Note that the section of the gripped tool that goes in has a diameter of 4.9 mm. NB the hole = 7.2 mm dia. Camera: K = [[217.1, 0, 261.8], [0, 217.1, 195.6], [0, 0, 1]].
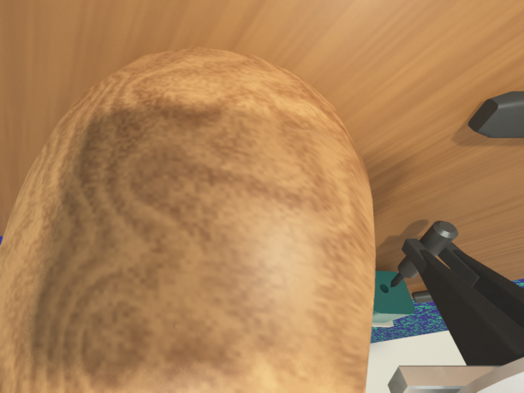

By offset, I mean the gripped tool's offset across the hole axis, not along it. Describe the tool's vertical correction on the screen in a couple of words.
Move it up

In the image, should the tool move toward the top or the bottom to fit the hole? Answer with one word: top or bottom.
top

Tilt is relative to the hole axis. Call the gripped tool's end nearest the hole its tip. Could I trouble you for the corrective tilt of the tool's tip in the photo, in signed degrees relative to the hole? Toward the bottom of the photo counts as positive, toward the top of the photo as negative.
-8°

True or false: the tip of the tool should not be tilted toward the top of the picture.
False

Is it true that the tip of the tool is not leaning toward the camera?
Yes

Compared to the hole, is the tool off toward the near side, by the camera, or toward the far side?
Toward the near side, 2.2 mm.

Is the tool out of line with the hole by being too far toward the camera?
Yes
